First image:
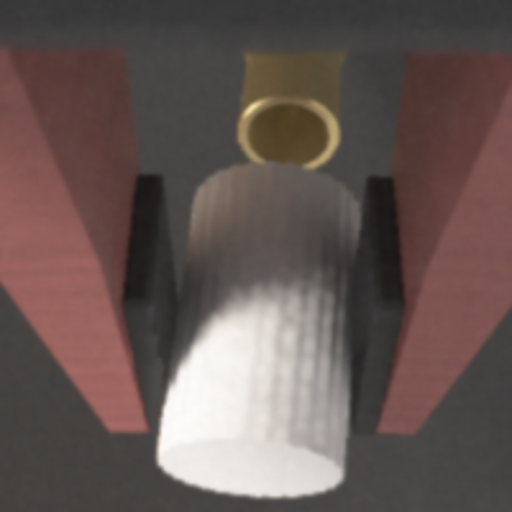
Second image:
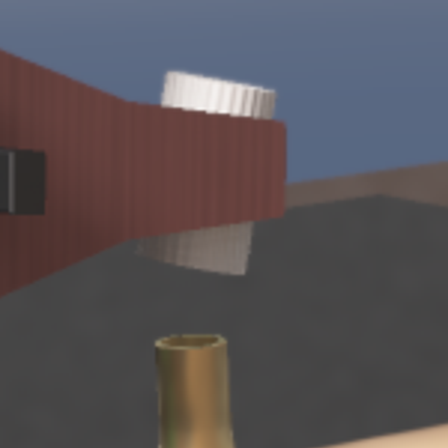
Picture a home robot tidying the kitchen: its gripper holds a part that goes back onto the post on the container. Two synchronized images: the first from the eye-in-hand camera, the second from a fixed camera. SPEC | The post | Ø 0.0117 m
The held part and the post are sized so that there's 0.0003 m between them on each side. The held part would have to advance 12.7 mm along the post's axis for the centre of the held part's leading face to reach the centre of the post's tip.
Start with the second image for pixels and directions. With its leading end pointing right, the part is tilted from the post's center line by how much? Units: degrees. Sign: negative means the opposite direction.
-12.9

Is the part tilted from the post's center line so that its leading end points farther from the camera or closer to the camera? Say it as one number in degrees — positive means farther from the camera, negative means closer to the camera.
-5.8
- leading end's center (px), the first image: [277, 210]
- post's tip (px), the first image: [288, 136]
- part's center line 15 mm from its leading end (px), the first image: [264, 333]
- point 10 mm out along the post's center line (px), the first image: [284, 191]
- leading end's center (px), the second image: [190, 263]
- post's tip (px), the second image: [190, 341]
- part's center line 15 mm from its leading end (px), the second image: [206, 171]
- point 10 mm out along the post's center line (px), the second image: [187, 279]
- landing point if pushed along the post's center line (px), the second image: [195, 341]
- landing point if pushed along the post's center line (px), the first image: [282, 138]
